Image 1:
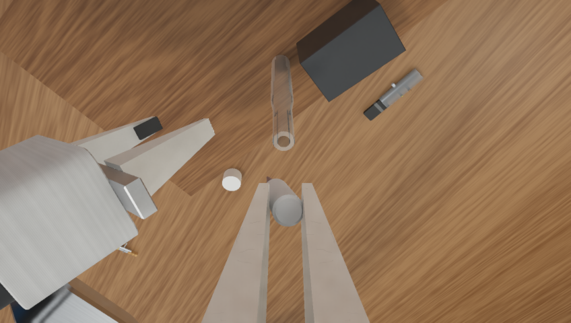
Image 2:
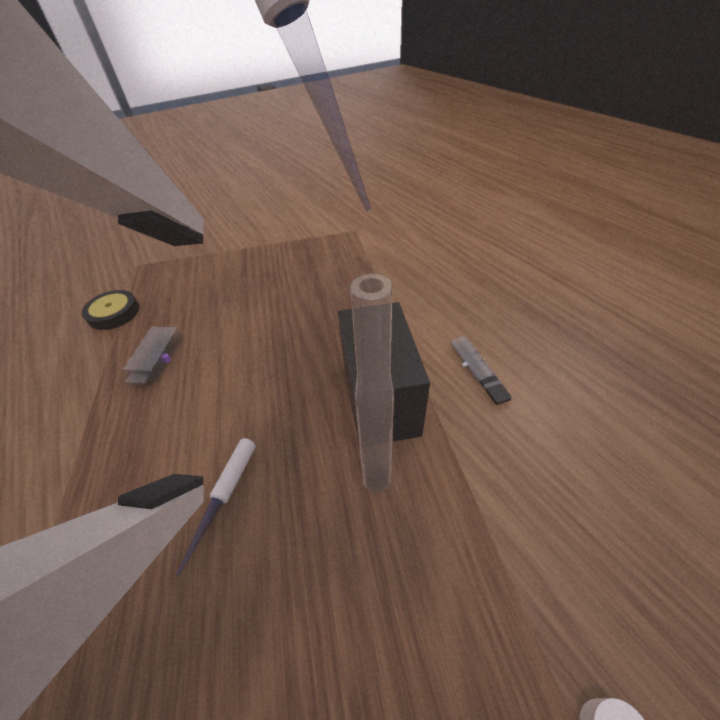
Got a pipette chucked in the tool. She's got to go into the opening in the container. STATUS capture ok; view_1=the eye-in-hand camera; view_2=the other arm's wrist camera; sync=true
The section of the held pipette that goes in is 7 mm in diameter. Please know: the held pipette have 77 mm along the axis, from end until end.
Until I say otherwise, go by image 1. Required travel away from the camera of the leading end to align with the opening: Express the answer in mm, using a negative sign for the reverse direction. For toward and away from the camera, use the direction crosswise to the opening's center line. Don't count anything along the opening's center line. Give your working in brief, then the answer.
Image 1: leading end at (267, 177), opening at (283, 141)
Image 2: leading end at (368, 209), opening at (371, 285)
Let g be the gap along the axis, d the offset away from image 1's camera, and s the offset to the right in image 1
s ≈ -9.0 mm
In image 1 it looks 18.7 mm out along the axis: 0.51 g + 0.86 d + 0.04 s = 18.7
In image 2 it looks 17.8 mm out along the axis: 0.8 g - 0.28 d + 0.53 s = 17.8
Solving: g = 29.8 mm, d = 4.5 mm
Answer: -4.5

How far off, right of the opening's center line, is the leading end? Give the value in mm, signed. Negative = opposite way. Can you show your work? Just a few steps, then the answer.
Leading end at (267, 177), opening at (283, 141)
Gap along the axis ≈ 29.5 mm
Pushed straight in, it lands at (268, 148)
Its miss has a component of 15.2 px left
Scale that way ≈ 1.68 px/mm
Offset = 15.2 / 1.68 = 9.0 mm
Answer: -9.0

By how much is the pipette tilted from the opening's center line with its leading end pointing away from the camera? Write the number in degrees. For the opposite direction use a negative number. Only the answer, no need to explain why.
29

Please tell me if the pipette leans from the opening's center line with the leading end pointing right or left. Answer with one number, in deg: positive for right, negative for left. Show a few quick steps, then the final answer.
Leading end at (267, 177)
50 mm back along its center line: (278, 195)
If it were straight, that would be at (265, 249)
The difference has a component of 13.7 px right
At about 2.5 px/mm, that's 13.7 / 2.5 = 5.5 mm
Its back end leans asin(5.5 / 50) = 6° that way, so its leading end points left
Answer: -6
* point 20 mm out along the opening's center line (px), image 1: (284, 160)
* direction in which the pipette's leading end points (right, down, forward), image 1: [-0.14, -0.09, 0.99]
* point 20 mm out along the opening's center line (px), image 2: (369, 226)
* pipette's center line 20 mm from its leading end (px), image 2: (332, 119)
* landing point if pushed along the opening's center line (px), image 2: (371, 306)
